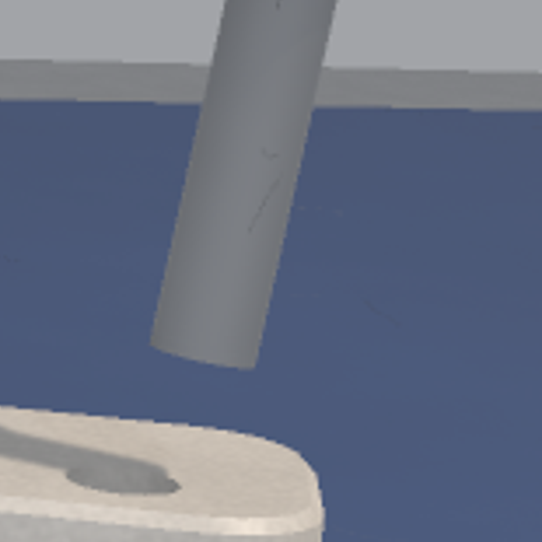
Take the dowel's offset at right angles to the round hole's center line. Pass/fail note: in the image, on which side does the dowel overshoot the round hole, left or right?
Right
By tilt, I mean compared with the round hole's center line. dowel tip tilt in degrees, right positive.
-6.4
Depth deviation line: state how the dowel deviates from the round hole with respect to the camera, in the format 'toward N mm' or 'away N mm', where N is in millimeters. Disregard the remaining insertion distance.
away 2.6 mm
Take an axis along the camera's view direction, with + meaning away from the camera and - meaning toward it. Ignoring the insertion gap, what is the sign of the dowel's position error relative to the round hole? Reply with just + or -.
+
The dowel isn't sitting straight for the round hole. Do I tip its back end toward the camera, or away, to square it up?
Toward
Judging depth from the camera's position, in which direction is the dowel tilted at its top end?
Away from the camera's position
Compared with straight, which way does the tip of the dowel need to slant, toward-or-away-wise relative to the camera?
Away from the camera
